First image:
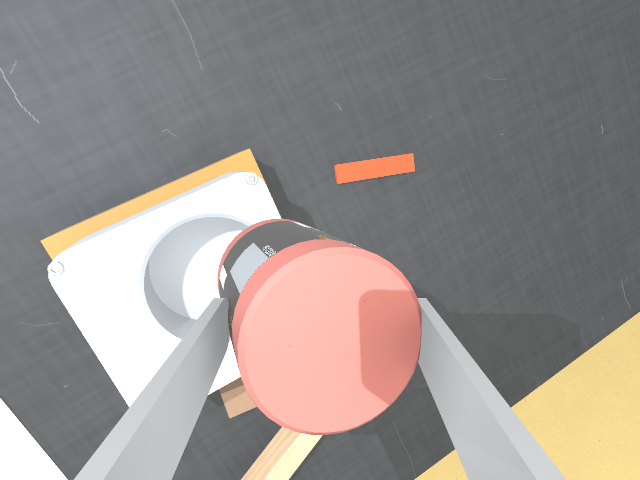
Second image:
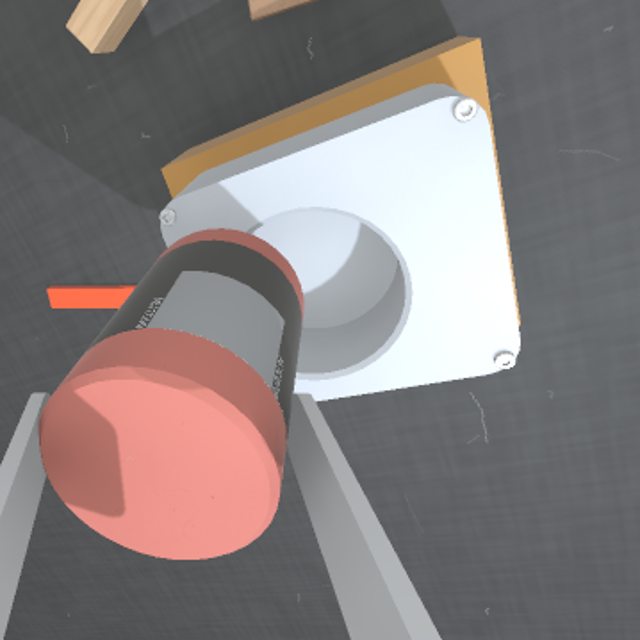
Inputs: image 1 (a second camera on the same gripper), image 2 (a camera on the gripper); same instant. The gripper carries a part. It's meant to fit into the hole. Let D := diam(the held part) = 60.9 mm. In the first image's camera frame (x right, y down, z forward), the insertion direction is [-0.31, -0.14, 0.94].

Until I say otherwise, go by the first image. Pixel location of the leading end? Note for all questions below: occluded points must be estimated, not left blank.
[277, 276]
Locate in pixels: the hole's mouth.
[214, 282]
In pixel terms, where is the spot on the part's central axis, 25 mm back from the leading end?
[287, 288]
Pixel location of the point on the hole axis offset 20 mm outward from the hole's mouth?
[217, 292]
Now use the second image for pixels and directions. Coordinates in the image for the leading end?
[223, 303]
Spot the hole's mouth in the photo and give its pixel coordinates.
[308, 301]
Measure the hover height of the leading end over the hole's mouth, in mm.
7.1
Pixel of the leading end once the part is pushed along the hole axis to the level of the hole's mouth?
[226, 296]
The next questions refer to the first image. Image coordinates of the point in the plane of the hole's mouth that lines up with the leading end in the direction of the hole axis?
[274, 273]
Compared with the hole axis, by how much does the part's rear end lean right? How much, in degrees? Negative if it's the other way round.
-1
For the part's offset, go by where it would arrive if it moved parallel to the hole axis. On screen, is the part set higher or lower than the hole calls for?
higher
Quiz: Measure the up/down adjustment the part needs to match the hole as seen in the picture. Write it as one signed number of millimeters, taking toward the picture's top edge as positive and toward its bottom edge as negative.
-2.5 mm
